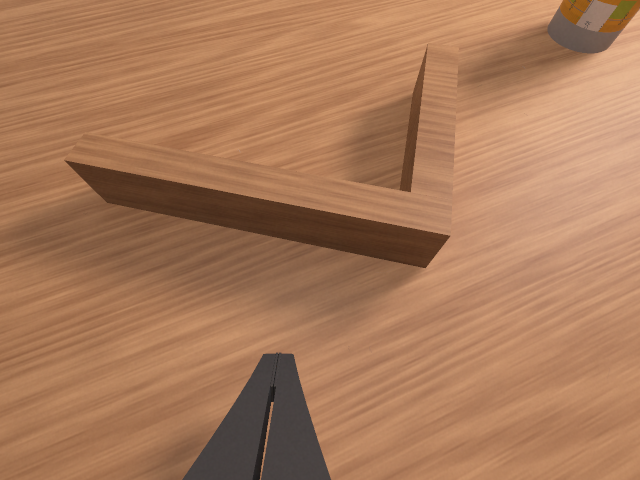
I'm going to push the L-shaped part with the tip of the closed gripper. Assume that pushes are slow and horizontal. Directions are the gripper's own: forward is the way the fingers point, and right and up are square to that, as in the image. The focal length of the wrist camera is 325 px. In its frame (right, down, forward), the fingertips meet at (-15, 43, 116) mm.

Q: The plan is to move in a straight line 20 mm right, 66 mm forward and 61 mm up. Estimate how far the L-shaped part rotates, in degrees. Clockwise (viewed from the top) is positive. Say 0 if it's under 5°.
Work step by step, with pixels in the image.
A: The push goes from (279, 359) to (330, 163).
In the image, it goes mostly up.
The center of mass is at (329, 173). Projected to the push's height, it's at (330, 164).
The push's line passes through the center of mass.
Pushing up, through the center of mass, slides it with almost no turn.
Answer: 0

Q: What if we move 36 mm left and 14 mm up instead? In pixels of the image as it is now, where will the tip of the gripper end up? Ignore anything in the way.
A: (171, 325)

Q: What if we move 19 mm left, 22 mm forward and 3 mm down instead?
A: (240, 329)

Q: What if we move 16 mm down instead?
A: (280, 394)
